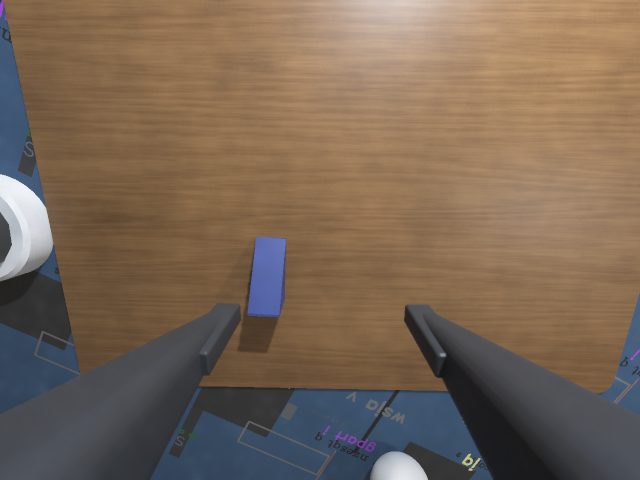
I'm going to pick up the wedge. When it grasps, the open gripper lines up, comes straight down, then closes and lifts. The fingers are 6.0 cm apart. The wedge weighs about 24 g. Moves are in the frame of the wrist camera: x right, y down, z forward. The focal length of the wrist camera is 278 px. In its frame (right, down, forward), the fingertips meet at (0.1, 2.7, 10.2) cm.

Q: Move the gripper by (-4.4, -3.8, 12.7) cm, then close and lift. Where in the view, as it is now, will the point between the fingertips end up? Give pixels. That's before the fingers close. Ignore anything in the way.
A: (267, 226)

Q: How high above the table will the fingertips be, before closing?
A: 0.8 cm

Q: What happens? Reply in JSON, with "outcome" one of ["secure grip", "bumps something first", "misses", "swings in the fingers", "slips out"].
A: {"outcome": "misses"}
